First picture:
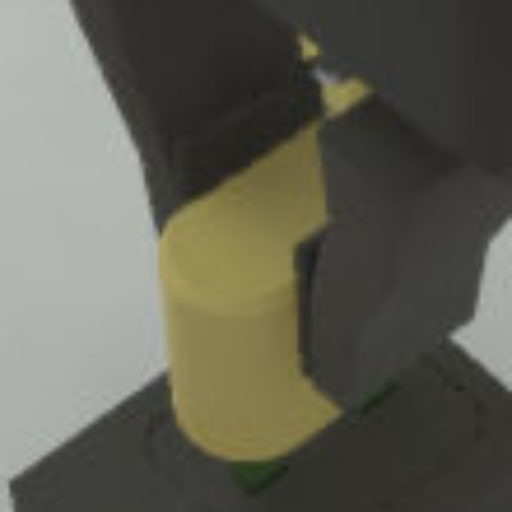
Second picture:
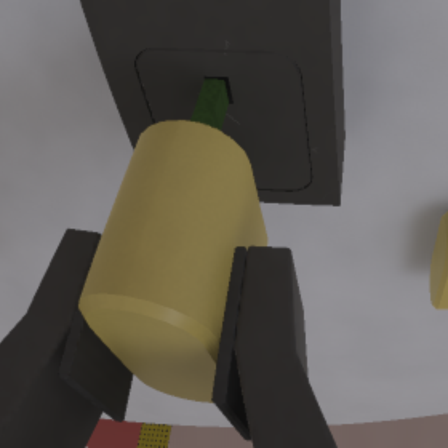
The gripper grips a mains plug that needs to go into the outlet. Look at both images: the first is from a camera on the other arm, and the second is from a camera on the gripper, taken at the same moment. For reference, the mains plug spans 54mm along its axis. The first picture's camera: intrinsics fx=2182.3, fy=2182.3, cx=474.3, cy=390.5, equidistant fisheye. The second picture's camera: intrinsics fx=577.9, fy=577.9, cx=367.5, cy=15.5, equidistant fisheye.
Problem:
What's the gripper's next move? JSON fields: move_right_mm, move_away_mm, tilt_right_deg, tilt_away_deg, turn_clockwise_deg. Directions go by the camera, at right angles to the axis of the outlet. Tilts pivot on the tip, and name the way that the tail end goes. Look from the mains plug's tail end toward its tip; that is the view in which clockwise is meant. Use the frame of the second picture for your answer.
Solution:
{"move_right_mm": 0.3, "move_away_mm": 0.3, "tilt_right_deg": 0, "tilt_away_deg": 0, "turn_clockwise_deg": 0}
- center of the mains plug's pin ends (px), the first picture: (313, 431)
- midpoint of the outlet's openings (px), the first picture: (315, 430)
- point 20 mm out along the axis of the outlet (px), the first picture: (313, 350)
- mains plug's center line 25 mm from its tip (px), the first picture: (311, 330)
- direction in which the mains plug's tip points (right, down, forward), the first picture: [-0.04, 0.58, 0.81]
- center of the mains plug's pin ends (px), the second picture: (226, 127)
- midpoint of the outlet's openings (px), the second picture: (227, 127)
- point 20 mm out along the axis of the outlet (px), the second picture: (207, 202)
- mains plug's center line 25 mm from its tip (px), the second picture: (200, 223)
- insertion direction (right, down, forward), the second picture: [0.03, -0.58, 0.81]
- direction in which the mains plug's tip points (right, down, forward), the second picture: [0.02, -0.58, 0.81]
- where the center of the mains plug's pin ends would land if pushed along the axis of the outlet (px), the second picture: (226, 126)
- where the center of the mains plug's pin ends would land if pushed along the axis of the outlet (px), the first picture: (313, 432)
